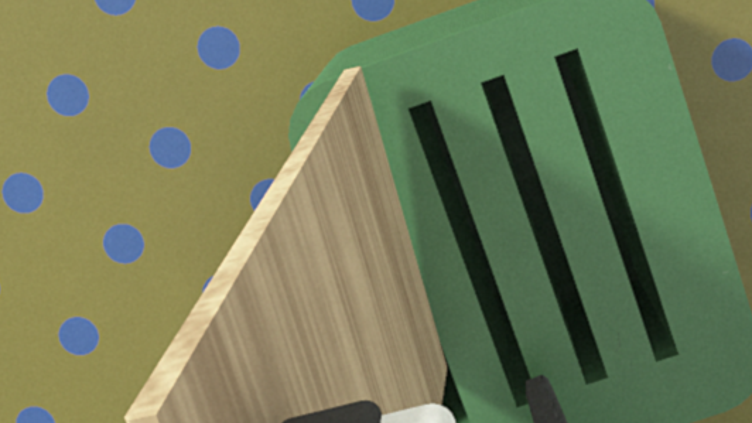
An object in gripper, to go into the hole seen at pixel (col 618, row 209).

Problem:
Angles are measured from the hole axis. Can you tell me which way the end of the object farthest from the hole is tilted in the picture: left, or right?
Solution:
Left
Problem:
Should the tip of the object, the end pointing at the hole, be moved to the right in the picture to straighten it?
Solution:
No
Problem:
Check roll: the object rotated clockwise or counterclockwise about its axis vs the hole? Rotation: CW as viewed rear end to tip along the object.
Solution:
clockwise
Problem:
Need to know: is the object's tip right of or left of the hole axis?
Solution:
left
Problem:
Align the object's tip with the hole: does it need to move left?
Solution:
no
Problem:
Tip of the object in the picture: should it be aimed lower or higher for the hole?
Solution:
lower
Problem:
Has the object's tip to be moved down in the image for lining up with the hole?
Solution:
no
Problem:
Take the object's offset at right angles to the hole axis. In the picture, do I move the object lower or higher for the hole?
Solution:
Move it higher in the picture.
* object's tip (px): [397, 224]
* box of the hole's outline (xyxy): [553, 47, 678, 362]
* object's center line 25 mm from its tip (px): [376, 292]
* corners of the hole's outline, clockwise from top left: [553, 56], [577, 47], [678, 354], [656, 362]
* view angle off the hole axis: 15°
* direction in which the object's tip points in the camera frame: [0.09, -0.34, 0.94]
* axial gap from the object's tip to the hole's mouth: 2 mm
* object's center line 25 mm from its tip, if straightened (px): [390, 272]
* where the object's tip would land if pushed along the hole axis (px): [398, 220]
